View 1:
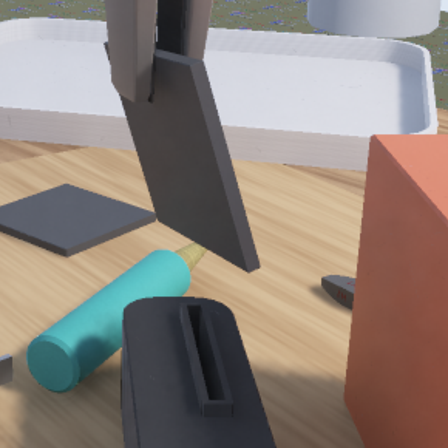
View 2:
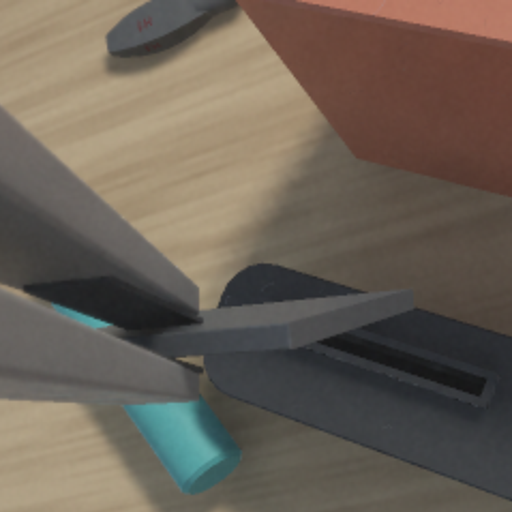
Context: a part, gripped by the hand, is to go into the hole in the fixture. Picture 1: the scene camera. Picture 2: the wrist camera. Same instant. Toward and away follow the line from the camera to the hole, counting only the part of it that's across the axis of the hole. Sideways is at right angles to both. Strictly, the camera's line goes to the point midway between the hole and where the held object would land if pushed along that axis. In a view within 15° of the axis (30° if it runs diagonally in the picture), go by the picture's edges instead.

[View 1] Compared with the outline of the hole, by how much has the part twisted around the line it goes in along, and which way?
Anticlockwise, 21°.
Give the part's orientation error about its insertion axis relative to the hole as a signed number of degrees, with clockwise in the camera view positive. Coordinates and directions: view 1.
-21°
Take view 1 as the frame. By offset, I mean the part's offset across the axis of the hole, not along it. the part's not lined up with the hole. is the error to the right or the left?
to the left
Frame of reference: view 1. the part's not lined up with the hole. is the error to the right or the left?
to the left
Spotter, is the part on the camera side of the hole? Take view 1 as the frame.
No
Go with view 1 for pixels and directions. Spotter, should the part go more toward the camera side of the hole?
Yes
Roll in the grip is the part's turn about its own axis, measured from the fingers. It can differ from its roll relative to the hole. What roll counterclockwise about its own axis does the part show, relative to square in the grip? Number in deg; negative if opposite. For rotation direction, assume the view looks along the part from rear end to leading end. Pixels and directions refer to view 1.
-1
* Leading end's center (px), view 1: (205, 243)
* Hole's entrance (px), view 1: (204, 348)
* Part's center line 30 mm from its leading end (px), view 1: (165, 107)
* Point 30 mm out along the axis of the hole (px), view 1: (212, 210)
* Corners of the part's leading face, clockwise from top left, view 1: (158, 221), (169, 216), (261, 268), (248, 274)
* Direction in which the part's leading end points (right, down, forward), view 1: [0.30, 0.90, 0.32]
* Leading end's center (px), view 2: (285, 310)
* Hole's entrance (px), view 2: (368, 350)
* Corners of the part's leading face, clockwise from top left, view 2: (172, 312), (413, 288), (414, 308), (174, 330)
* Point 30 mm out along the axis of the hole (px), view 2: (313, 315)
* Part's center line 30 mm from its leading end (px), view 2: (183, 336)
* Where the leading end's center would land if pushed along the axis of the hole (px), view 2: (323, 333)
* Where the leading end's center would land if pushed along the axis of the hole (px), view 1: (201, 329)
